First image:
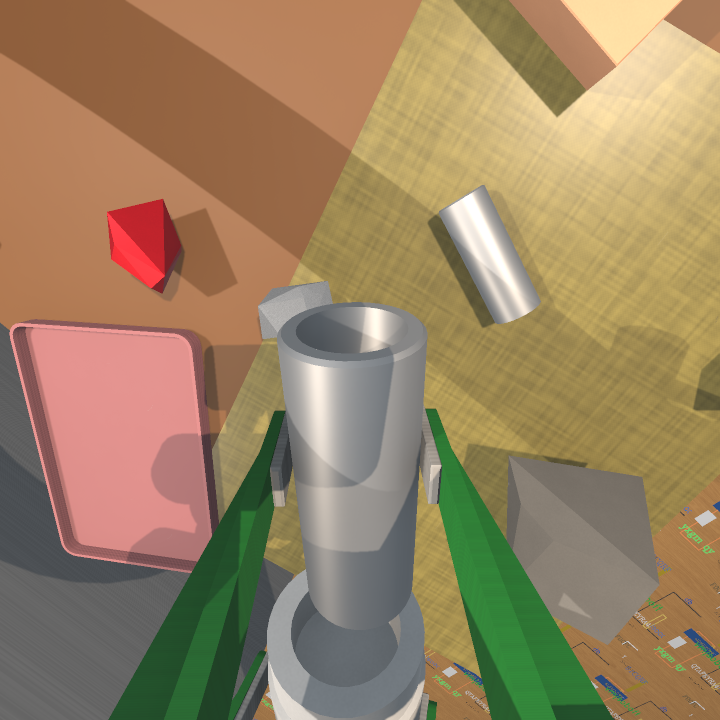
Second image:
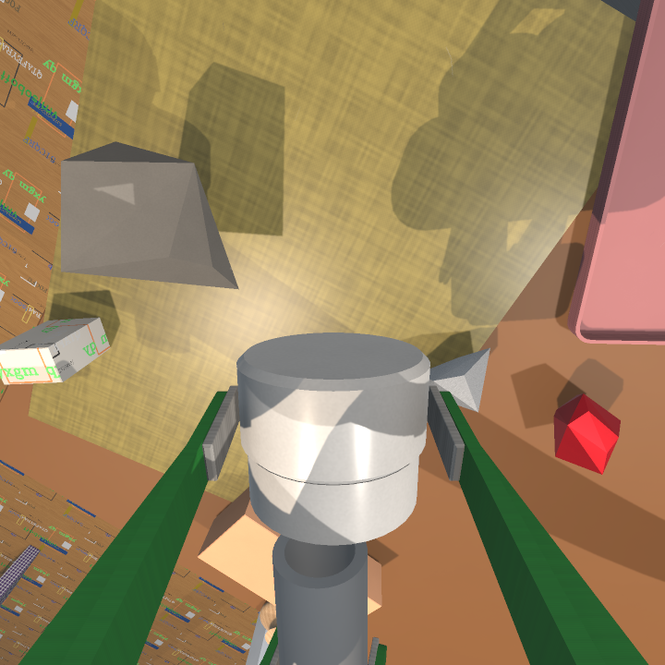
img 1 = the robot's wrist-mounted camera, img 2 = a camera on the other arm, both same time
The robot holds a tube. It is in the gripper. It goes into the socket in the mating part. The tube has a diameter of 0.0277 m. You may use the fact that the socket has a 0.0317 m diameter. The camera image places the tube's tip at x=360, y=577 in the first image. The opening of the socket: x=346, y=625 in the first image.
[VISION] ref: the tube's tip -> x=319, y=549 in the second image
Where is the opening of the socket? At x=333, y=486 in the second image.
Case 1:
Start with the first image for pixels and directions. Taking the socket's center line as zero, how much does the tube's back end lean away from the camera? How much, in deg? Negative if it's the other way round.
1

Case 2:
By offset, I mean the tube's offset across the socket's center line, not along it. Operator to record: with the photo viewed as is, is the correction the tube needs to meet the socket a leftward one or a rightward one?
Leftward

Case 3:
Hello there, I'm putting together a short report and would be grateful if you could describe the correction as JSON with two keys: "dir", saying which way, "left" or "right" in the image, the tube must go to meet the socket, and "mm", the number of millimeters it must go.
{"dir": "left", "mm": 4.2}

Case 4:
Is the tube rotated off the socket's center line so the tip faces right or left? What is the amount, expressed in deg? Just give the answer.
right, 1°

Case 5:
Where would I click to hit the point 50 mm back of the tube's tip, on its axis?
x=355, y=425

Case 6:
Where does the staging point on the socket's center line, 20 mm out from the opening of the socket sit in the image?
x=344, y=582

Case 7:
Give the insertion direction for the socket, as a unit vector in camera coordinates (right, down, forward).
[0.00, 0.86, 0.51]

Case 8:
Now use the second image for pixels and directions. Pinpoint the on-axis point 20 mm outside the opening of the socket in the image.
x=333, y=548

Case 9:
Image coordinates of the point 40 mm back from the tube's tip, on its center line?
x=323, y=656

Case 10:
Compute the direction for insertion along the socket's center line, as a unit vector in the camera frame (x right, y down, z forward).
[0.00, -0.97, -0.23]

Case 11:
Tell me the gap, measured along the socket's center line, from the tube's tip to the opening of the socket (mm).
21.6 mm

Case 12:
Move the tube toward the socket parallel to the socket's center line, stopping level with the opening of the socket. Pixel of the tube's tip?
x=319, y=483

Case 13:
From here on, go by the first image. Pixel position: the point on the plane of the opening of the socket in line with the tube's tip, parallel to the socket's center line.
x=360, y=623

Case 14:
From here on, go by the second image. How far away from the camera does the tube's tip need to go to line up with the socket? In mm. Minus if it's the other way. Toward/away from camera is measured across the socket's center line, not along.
-1.6
